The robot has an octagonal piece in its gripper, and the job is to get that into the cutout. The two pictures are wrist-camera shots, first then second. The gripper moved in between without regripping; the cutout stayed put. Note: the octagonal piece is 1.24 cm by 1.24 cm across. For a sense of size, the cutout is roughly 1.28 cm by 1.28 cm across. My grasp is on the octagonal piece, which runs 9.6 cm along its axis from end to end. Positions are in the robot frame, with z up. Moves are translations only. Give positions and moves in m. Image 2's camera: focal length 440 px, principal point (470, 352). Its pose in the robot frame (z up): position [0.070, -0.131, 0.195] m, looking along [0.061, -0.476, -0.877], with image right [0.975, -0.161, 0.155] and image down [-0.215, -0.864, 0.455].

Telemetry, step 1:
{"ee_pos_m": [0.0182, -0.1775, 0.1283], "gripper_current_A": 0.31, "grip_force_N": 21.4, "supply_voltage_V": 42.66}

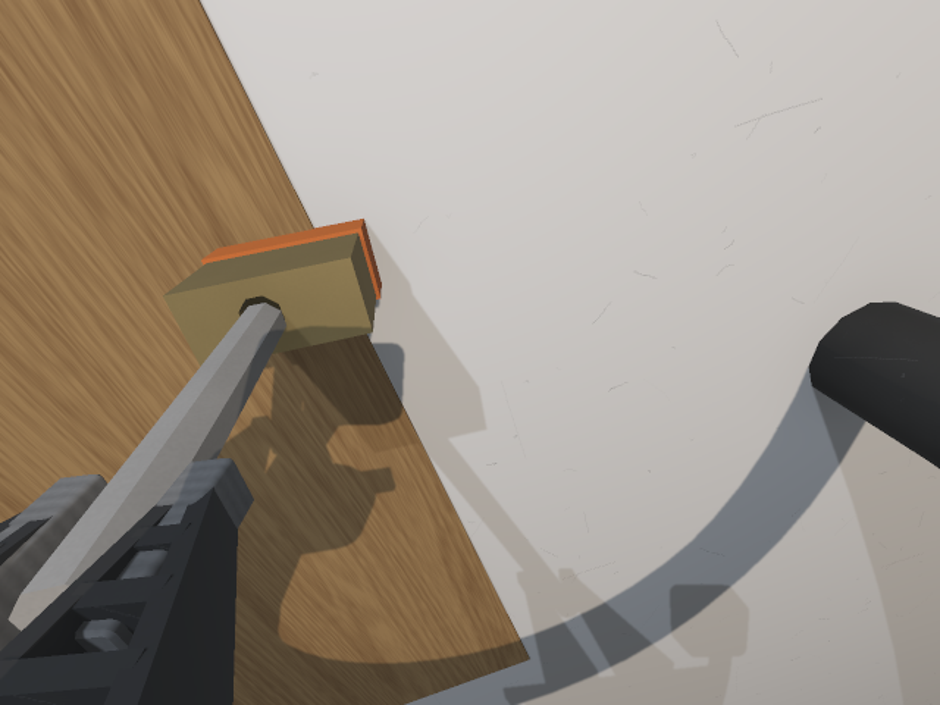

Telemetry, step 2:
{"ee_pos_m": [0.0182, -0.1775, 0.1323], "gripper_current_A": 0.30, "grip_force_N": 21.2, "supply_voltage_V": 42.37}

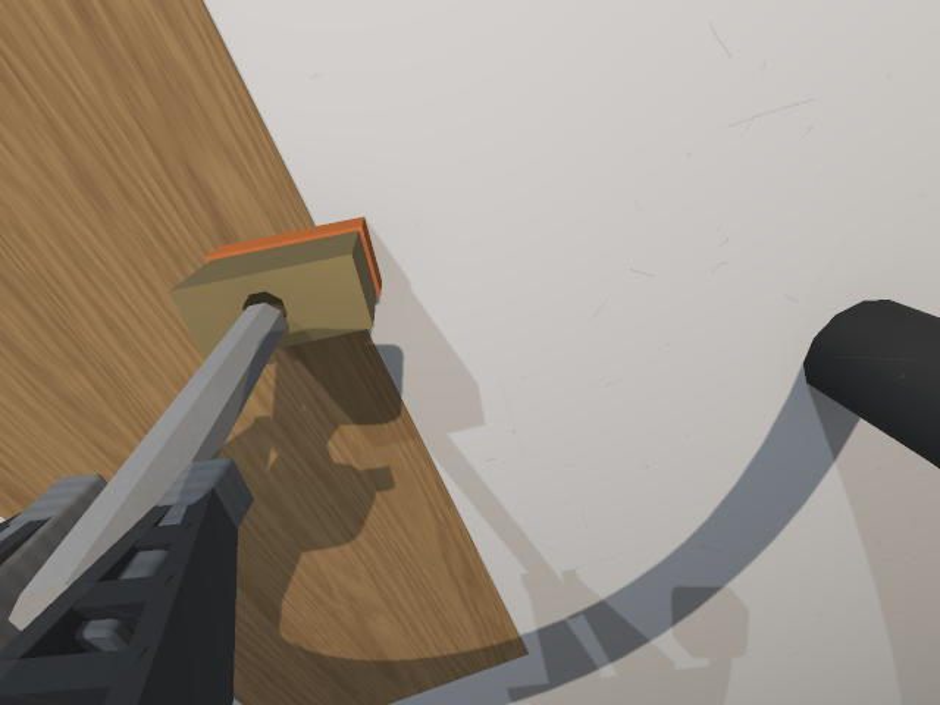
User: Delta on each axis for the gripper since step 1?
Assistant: [0.0000, 0.0000, 0.0040]
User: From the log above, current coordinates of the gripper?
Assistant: [0.0182, -0.1775, 0.1323]
